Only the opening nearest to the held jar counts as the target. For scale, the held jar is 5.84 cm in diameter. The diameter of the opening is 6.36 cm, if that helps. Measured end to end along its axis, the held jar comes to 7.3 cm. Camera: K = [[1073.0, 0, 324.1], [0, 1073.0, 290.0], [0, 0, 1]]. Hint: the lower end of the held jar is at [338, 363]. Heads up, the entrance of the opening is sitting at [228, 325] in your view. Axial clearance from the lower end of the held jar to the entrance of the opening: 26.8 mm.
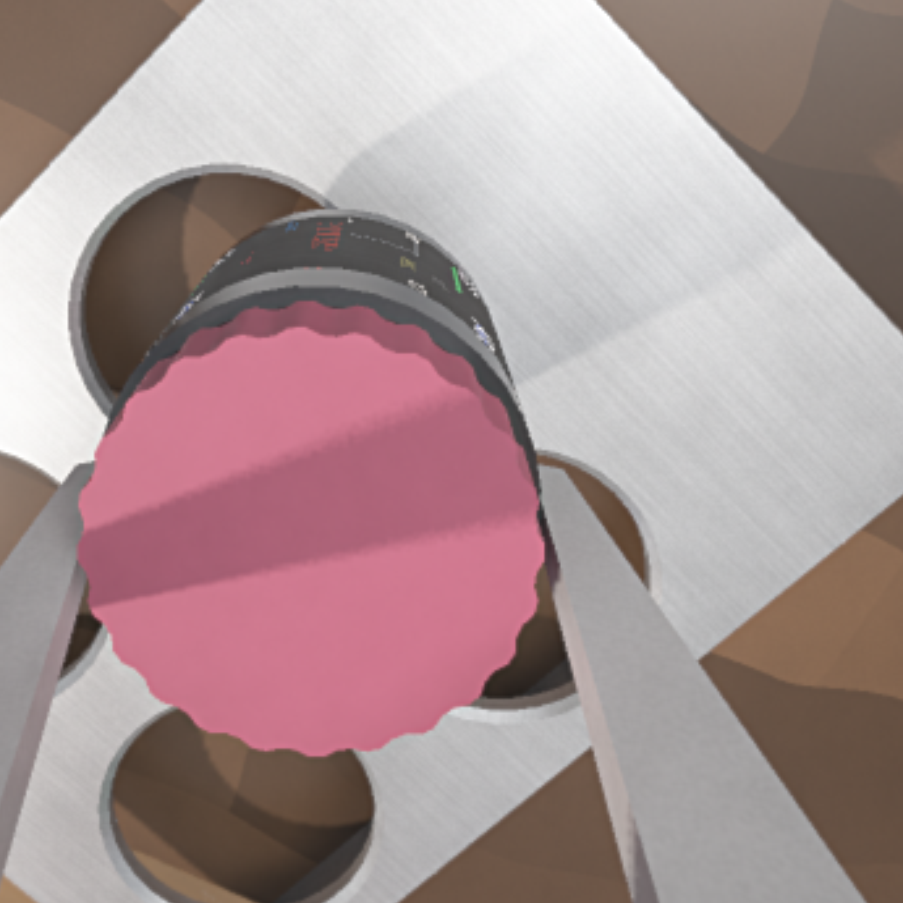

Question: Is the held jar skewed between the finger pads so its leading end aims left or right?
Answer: right

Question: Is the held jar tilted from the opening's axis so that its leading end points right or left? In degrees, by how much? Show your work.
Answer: Leading end at [338, 363]
50 mm back along its center line: [320, 474]
If it were straight, that would be at [333, 472]
The difference has a component of 12.2 px left
At about 7.19 px/mm, that's 12.2 / 7.19 = 1.7 mm
Its tail end leans asin(1.7 / 50) = 2° that way, so its leading end points right
Answer: right, 2 degrees

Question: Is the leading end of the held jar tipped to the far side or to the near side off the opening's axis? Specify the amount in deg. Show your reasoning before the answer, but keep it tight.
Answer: Leading end at [338, 363]
50 mm back along its center line: [320, 474]
If it were straight, that would be at [333, 472]
The difference has a component of 4.7 px to the far side
At about 6.72 px/mm, that's 4.7 / 6.72 = 0.7 mm
Its tail end leans asin(0.7 / 50) = 1° that way, so its leading end points to the near side
Answer: near side, 1 degree

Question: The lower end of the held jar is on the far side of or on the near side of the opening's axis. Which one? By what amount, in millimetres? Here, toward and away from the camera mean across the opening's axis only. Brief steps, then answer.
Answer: Leading end at [338, 363], opening at [228, 325]
Gap along the axis ≈ 26.8 mm
Pushed straight in, it lands at [339, 324]
Its miss has a component of 26.0 px to the near side
Scale that way ≈ 4.61 px/mm
Offset = 26.0 / 4.61 = 5.6 mm
Answer: near side, 5.6 mm

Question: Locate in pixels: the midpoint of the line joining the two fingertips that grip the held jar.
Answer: [319, 475]
